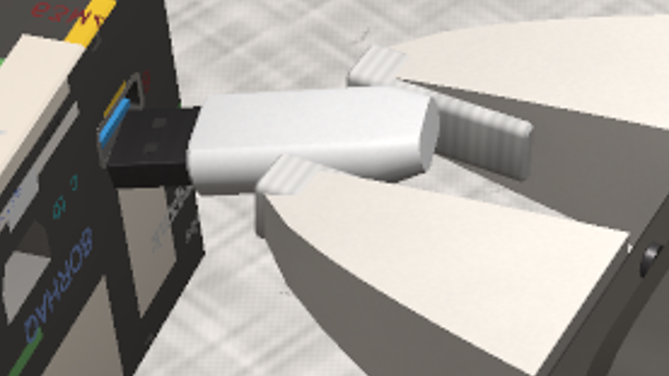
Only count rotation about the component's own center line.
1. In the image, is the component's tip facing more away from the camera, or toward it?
away
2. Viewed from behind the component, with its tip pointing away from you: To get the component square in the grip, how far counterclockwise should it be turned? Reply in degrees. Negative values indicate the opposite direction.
-6
